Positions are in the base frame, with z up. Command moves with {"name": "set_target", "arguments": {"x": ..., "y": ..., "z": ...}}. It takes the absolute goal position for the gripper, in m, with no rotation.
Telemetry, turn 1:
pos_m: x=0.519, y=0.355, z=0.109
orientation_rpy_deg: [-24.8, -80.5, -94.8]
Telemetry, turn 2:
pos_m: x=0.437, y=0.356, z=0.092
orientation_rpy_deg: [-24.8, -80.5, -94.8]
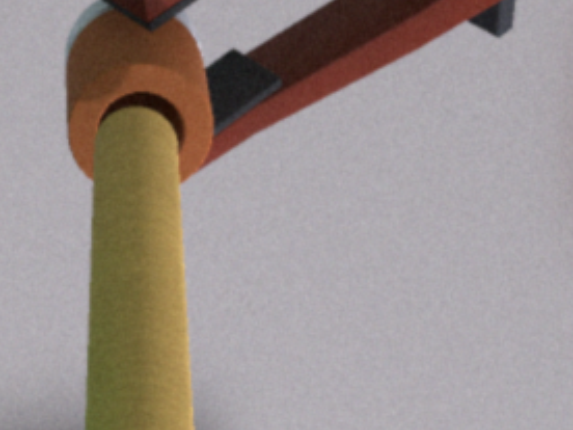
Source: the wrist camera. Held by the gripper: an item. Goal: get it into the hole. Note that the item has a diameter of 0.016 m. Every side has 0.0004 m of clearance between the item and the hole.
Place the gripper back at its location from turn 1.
{"name": "set_target", "arguments": {"x": 0.519, "y": 0.355, "z": 0.109}}
